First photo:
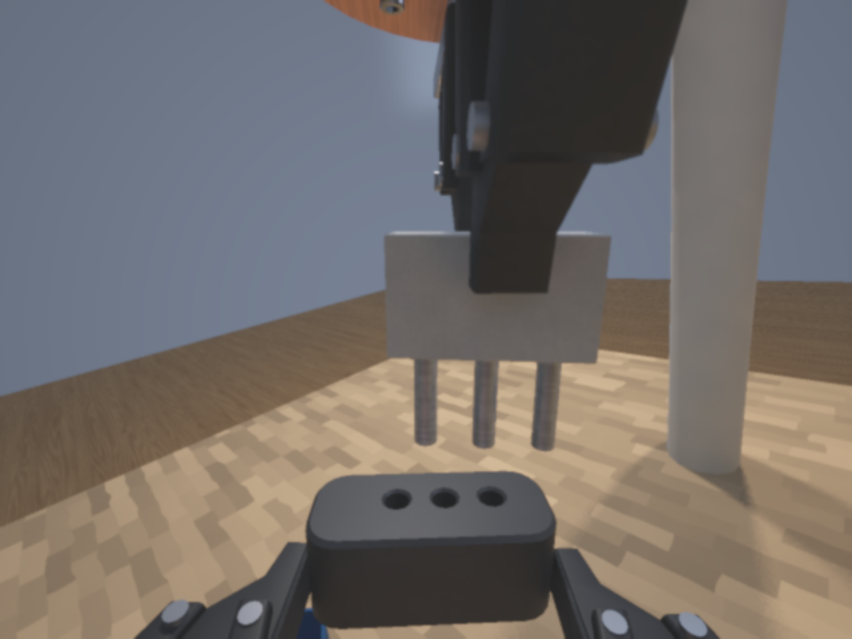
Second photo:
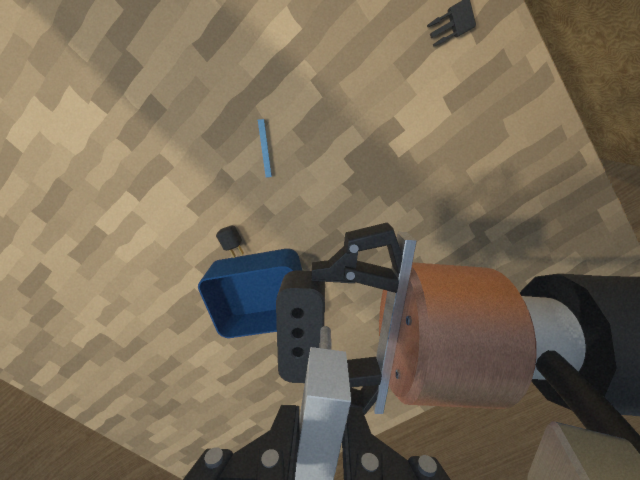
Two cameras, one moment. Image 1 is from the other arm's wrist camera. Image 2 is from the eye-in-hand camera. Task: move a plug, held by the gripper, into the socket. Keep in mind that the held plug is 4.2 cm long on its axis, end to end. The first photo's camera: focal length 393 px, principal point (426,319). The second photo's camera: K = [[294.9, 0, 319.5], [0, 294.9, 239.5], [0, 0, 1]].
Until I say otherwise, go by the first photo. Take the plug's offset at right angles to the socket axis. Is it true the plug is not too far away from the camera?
Yes
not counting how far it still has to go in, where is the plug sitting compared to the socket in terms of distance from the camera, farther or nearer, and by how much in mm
nearer, 11.8 mm
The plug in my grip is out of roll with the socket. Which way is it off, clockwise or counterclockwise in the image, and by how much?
Clockwise, by 7.1°.
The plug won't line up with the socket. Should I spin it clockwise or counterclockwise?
Spin it 7.1° counterclockwise.
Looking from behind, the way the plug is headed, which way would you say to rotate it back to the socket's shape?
Counterclockwise.
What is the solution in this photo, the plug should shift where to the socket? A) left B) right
A
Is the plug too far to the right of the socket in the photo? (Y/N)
Y
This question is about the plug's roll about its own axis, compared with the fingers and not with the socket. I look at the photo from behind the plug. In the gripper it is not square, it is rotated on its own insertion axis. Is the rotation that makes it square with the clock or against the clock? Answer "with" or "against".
against
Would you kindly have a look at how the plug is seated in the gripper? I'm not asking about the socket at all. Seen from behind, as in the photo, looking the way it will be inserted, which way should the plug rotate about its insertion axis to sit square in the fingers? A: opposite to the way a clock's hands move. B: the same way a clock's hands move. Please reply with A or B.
A
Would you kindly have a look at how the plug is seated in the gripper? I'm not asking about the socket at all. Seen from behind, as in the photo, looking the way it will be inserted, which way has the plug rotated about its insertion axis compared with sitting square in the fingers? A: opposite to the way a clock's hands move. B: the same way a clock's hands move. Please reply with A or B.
B
